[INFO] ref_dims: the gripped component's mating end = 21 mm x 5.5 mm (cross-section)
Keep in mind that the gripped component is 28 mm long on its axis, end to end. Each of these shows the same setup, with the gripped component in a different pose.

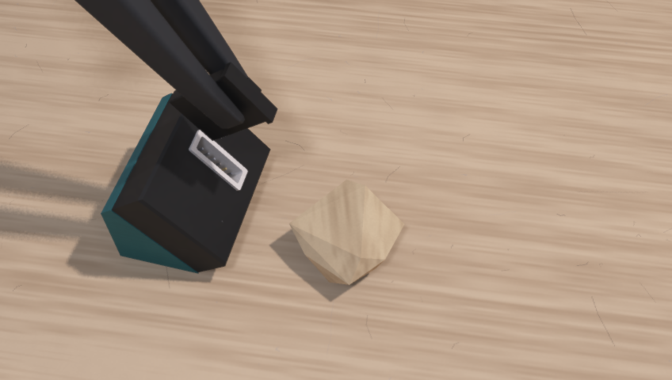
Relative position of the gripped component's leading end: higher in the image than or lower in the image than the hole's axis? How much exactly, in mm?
17.4 mm higher

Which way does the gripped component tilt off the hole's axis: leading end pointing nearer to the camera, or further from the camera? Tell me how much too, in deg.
1° nearer

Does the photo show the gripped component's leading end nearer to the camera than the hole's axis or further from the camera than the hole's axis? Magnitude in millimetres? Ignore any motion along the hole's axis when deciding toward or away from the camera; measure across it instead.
12.7 mm nearer

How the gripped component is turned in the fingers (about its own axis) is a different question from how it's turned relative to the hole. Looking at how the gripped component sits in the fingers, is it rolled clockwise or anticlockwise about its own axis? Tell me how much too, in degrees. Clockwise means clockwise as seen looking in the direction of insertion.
7° anticlockwise

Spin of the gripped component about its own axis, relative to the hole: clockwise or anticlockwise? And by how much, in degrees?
1° anticlockwise
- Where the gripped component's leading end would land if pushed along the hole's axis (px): [175, 124]

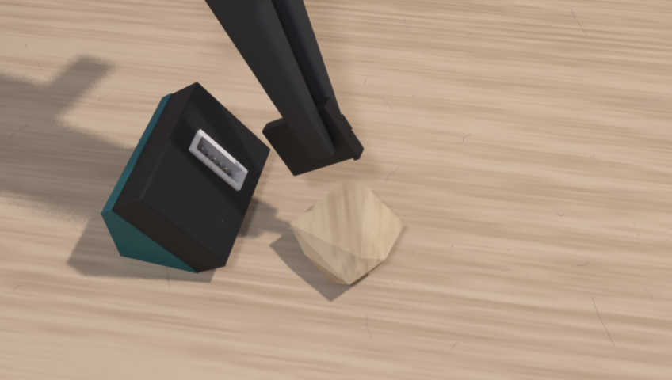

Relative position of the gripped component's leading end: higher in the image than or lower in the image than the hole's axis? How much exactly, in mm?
3.9 mm lower

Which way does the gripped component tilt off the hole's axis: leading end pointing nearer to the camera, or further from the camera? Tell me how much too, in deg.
5° nearer

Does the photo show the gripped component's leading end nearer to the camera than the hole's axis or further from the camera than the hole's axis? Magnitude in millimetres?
8.7 mm further

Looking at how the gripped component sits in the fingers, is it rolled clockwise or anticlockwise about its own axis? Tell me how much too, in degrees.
5° anticlockwise

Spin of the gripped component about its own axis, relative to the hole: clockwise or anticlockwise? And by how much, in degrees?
11° clockwise
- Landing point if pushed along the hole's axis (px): [240, 164]

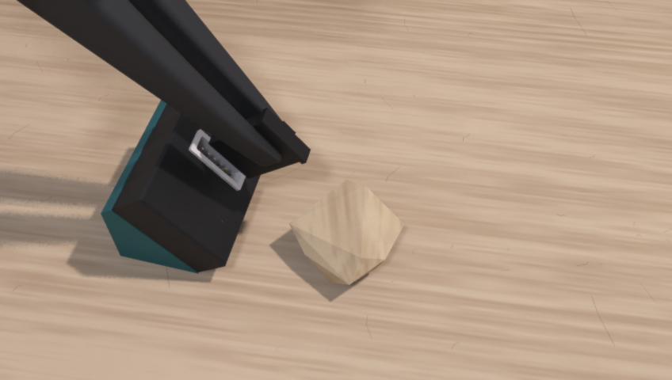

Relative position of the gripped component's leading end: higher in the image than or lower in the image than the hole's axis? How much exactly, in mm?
0.0 mm

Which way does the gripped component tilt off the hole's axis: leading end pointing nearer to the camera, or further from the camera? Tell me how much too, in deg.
0°

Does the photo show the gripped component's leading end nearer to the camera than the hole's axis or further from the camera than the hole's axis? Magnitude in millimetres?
0.0 mm

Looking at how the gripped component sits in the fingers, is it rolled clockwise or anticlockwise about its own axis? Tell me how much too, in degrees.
0°

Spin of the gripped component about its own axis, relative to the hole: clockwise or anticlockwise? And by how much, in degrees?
0°
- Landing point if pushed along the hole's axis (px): [220, 160]

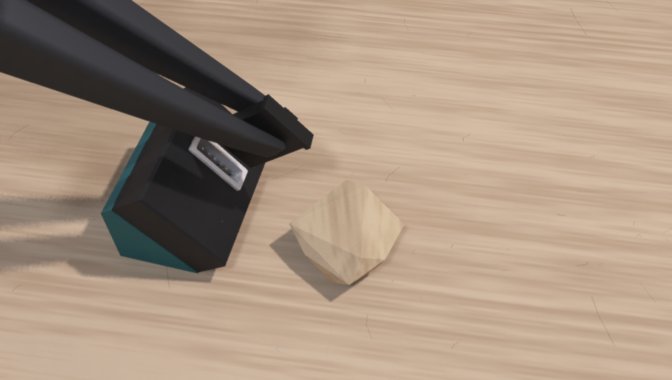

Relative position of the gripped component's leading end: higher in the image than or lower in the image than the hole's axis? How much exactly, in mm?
3.2 mm higher

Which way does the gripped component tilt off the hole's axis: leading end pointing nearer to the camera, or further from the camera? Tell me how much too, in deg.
2° nearer

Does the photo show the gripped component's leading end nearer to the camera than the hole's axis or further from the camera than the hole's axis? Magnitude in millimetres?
2.2 mm nearer

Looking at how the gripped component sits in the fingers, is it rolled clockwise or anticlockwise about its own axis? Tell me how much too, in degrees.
9° clockwise

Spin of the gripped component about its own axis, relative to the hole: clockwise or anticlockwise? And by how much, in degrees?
3° anticlockwise
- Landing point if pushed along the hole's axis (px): [212, 153]
